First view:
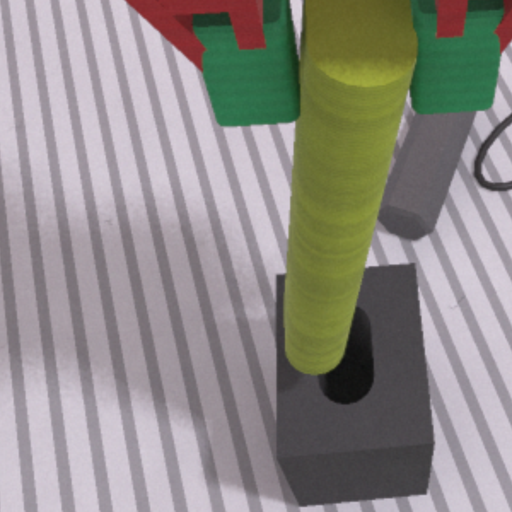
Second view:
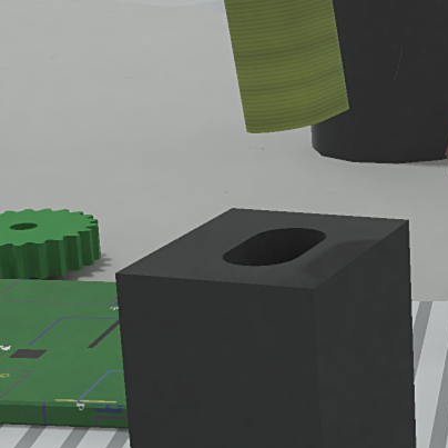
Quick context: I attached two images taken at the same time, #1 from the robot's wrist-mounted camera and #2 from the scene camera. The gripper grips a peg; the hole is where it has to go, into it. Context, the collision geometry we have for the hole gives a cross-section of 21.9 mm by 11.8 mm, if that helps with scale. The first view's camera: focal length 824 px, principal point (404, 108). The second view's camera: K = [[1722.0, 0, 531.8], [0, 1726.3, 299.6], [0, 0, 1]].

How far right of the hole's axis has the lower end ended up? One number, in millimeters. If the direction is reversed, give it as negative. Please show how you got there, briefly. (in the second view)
Lower end at (298, 119), hole at (275, 246)
Gap along the axis ≈ 20.0 mm
Pushed straight in, it lands at (305, 248)
Its miss has a component of 29.8 px right
Scale that way ≈ 6.56 px/mm
Offset = 29.8 / 6.56 = 4.5 mm
Final answer: 4.5
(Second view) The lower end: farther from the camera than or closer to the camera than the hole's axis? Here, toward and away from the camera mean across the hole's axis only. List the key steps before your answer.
The second view: lower end at (298, 119), hole at (275, 246)
The first view: lower end at (314, 318), hole at (345, 351)
Let g be the gap along the axis, d the offset away from the second view's camera, and s the offset to the right in the second view
s ≈ 4.5 mm
In the second view it looks 18.8 mm out along the axis: 0.96 g + 0.27 d = 18.8
In the first view it looks 7.0 mm out along the axis: 0.34 g - 0.89 d - 0.32 s = 7.0
Solving: g = 20.1 mm, d = -1.8 mm
Final answer: closer
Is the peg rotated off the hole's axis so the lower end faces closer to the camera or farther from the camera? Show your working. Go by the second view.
Lower end at (298, 119)
10 mm back along its center line: (287, 52)
If it were straight, that would be at (295, 52)
The difference has a component of 0.8 px farther from the camera
At about 1.1 px/mm, that's 0.8 / 1.1 = 0.7 mm
Its rear end leans asin(0.7 / 10) = 4° that way, so its lower end points closer to the camera
Final answer: closer
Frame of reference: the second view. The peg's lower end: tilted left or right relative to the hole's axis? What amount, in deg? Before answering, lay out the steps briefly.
Lower end at (298, 119)
10 mm back along its center line: (287, 52)
If it were straight, that would be at (295, 52)
The difference has a component of 7.5 px left
At about 6.8 px/mm, that's 7.5 / 6.8 = 1.1 mm
Its rear end leans asin(1.1 / 10) = 6° that way, so its lower end points right
Final answer: 6° right
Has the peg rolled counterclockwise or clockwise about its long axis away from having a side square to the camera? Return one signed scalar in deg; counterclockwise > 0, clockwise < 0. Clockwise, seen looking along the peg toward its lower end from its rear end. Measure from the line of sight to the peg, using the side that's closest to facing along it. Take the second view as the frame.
-26
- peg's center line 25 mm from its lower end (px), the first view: (322, 264)
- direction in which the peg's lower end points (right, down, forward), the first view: [-0.14, 0.57, 0.81]
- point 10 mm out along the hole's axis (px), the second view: (271, 182)
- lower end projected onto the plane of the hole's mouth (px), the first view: (321, 354)
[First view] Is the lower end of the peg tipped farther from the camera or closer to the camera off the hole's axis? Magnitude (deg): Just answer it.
2° farther
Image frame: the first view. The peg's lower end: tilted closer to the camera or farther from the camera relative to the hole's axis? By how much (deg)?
2° farther
